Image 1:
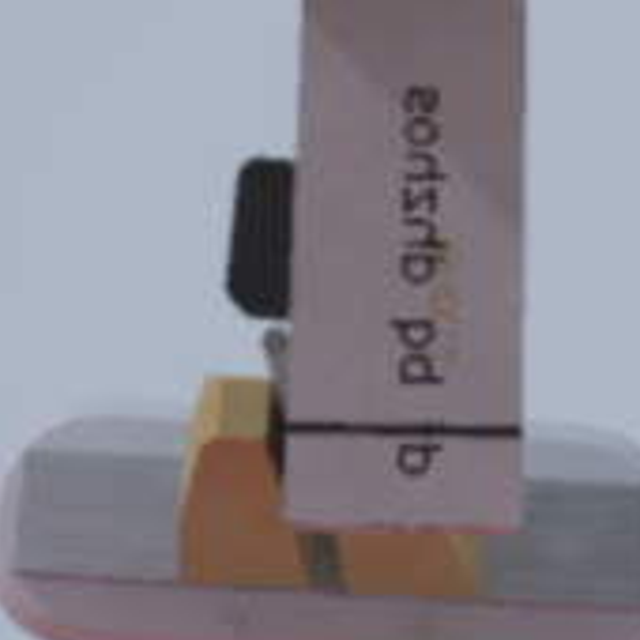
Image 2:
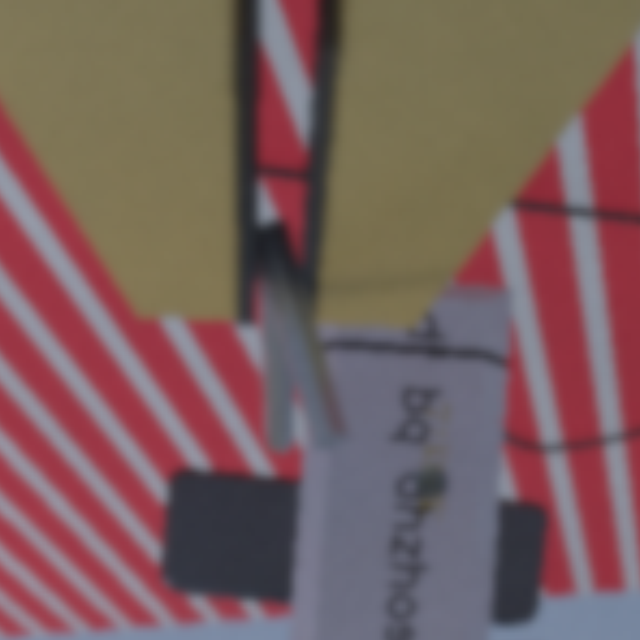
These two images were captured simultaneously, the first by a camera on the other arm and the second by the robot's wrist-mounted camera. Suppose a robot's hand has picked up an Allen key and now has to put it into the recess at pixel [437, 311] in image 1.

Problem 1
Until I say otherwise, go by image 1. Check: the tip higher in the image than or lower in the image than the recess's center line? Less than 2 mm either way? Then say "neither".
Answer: Lower
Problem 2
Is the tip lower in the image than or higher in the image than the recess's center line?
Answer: Lower
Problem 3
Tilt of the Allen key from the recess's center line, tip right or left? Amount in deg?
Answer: Right, 1°
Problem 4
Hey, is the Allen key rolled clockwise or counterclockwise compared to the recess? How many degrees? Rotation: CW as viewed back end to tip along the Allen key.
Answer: Can't tell exactly from this view: probably between 1° counterclockwise and 29° counterclockwise. I'd look again from closer, or from another side.
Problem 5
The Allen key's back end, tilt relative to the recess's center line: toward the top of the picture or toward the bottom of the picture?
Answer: Down
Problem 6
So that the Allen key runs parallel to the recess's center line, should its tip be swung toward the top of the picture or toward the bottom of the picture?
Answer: Down
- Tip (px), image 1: (275, 340)
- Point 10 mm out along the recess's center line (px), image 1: (435, 329)
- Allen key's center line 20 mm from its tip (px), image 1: (286, 379)
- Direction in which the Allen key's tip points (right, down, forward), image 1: [0.02, -0.21, -0.98]
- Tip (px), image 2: (279, 439)
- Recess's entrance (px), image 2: (431, 482)
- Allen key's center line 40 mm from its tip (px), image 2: (276, 272)
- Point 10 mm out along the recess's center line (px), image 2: (440, 454)
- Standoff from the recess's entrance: 0.2 mm
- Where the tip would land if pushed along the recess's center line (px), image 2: (279, 440)
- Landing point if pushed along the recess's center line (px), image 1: (275, 339)
